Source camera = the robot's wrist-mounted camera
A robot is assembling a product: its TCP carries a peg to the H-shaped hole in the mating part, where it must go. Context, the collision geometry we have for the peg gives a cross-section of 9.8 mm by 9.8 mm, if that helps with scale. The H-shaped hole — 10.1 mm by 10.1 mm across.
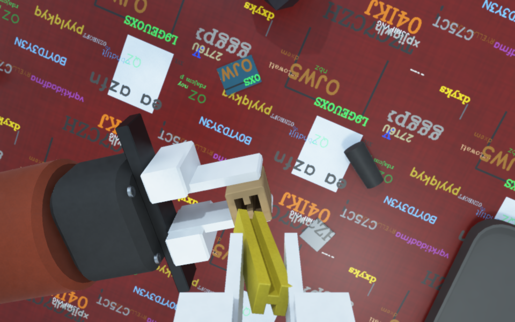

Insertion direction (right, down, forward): [0.01, -0.38, 0.93]
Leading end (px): (247, 221)

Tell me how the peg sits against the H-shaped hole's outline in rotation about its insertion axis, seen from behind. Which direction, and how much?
Clockwise, 26.0 degrees

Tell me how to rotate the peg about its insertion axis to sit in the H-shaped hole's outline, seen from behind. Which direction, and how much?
Counterclockwise, 26.0 degrees

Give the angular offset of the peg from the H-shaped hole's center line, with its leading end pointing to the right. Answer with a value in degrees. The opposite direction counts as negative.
-9.1

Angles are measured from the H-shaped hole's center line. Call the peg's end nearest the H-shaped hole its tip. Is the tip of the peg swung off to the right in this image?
No.
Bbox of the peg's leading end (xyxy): [233, 208, 262, 234]

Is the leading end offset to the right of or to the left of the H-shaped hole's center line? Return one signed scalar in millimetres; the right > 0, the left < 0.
0.0
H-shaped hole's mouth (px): (248, 207)

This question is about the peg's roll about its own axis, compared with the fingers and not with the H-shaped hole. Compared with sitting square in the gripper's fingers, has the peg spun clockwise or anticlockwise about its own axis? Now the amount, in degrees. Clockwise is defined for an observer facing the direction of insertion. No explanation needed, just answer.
12.2° clockwise

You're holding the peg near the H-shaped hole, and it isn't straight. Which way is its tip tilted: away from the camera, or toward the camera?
away

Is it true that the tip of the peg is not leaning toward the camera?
Yes
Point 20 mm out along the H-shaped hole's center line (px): (247, 233)
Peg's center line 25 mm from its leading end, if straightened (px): (245, 258)

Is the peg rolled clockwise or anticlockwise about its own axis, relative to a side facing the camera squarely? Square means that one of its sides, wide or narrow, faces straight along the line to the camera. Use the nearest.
Clockwise
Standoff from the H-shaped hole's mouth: 11.3 mm
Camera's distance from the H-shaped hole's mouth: 18.4 cm
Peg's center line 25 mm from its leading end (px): (257, 253)
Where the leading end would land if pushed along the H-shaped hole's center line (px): (248, 207)
